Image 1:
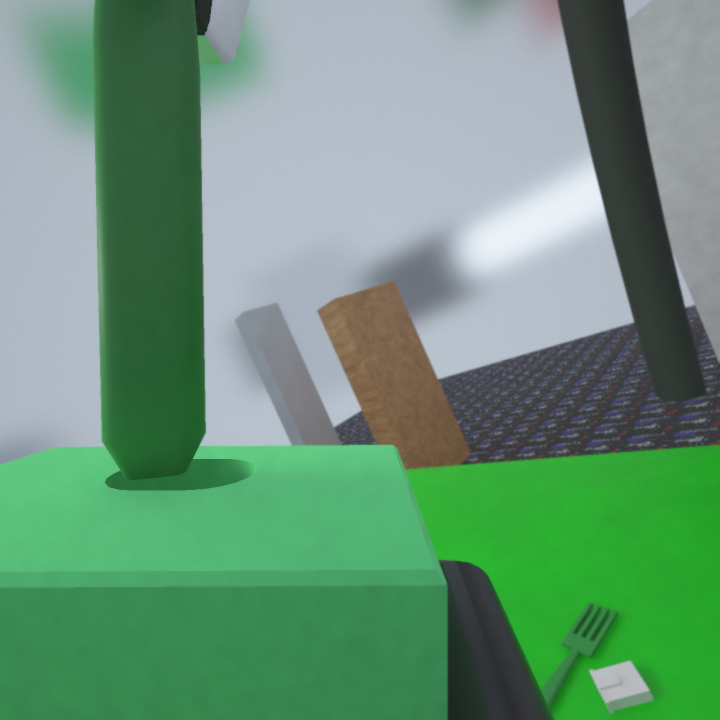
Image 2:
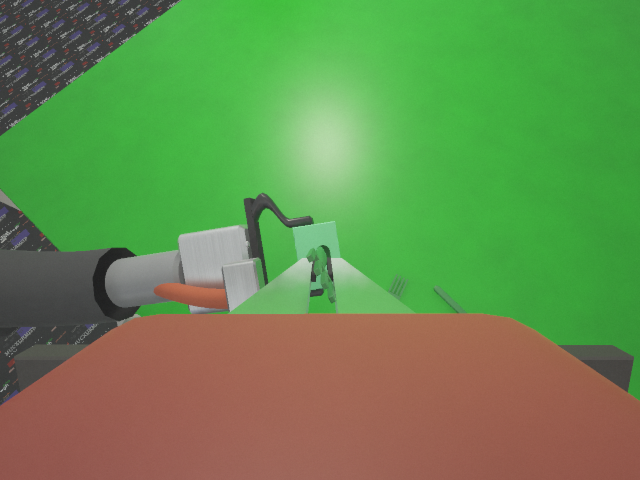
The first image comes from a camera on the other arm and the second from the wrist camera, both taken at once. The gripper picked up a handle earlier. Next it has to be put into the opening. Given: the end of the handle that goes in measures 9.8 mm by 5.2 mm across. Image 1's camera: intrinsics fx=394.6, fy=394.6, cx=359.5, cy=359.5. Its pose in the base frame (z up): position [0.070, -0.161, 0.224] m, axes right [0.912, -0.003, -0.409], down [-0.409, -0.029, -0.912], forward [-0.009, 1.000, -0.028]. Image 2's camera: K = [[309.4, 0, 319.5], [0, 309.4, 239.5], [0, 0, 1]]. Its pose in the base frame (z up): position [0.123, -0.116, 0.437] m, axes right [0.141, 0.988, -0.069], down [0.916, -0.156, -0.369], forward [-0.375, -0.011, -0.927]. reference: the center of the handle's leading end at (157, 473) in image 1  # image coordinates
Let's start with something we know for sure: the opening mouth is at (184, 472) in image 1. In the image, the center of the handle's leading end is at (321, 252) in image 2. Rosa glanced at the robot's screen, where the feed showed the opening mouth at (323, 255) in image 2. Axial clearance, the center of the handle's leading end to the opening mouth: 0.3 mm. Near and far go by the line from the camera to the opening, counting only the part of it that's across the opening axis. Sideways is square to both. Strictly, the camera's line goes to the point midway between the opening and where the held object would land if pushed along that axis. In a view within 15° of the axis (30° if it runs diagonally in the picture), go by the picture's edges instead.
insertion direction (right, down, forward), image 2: [0.01, -0.03, 1.00]
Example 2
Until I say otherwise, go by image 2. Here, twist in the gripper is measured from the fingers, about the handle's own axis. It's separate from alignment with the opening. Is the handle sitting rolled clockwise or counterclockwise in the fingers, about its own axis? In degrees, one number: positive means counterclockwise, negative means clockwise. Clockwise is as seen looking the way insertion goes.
+28
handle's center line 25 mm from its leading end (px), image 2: (321, 255)
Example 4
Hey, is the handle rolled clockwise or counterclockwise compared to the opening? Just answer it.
counterclockwise
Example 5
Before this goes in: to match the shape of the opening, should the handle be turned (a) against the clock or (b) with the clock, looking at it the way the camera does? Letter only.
b
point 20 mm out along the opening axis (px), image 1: (181, 288)
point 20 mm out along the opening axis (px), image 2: (323, 257)
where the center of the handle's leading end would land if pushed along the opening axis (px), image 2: (321, 252)
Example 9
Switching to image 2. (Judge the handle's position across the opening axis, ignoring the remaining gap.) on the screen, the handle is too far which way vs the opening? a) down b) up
b
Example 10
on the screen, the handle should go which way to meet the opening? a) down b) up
a
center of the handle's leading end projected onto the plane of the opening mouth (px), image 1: (157, 476)
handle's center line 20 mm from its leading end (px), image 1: (153, 284)
